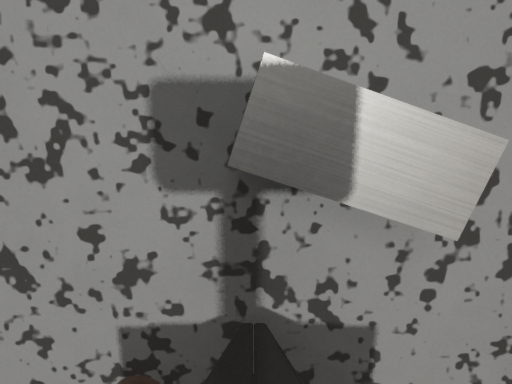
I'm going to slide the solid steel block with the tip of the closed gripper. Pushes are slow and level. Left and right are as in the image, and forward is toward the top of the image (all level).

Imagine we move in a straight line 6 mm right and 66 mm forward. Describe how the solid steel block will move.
It slides, and turns clockwise by about 25° (seen from above).
